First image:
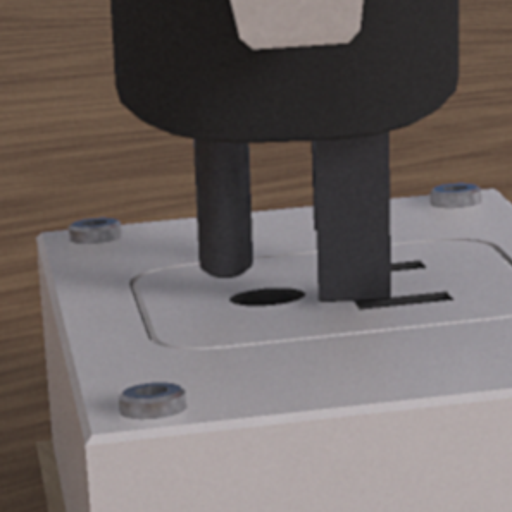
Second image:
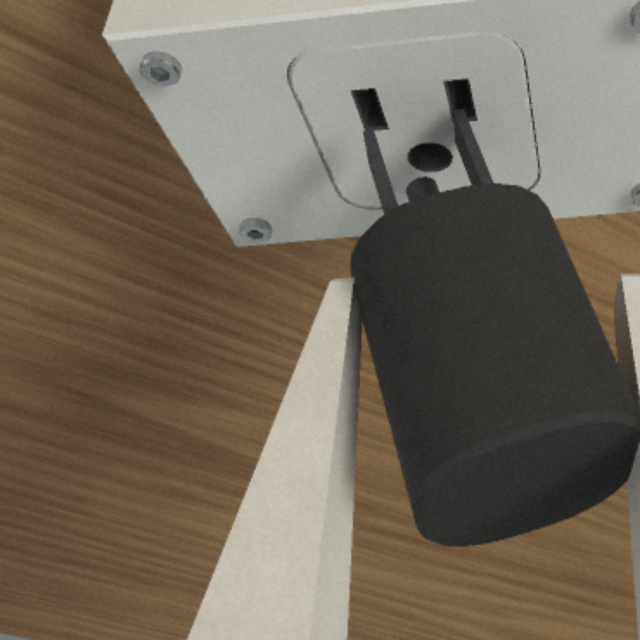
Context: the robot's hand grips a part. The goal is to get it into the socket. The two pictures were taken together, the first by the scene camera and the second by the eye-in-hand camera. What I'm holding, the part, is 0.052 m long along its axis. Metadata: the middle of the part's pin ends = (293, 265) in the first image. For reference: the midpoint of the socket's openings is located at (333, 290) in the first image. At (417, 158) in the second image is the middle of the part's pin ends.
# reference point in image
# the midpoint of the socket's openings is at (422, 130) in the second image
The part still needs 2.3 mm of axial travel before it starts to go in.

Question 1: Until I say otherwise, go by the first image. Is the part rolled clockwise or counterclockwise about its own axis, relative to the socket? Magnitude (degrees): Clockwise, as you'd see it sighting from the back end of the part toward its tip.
Clockwise, 7°
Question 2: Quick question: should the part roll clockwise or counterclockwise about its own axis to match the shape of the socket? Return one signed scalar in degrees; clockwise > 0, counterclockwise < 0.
-7
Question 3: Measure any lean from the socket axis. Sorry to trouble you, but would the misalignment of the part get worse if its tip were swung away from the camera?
Yes
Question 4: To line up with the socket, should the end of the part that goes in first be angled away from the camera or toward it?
toward
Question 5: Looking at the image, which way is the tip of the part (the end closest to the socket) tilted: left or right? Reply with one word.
left
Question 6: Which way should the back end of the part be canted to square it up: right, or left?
It should be canted left.
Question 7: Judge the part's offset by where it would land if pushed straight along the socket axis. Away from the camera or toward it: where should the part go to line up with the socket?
Toward it
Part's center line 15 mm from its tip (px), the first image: (288, 113)
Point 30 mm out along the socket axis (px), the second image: (415, 311)
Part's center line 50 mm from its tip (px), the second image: (526, 471)
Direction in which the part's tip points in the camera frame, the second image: [-0.30, -0.77, 0.56]
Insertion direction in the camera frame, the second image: [-0.02, -0.83, 0.56]
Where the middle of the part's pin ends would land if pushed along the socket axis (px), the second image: (418, 146)
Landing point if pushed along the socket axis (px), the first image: (295, 290)
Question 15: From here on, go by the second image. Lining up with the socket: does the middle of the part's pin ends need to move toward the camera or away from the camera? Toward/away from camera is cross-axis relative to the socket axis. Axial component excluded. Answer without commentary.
Toward
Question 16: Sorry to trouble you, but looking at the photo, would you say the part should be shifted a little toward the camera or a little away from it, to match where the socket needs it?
toward
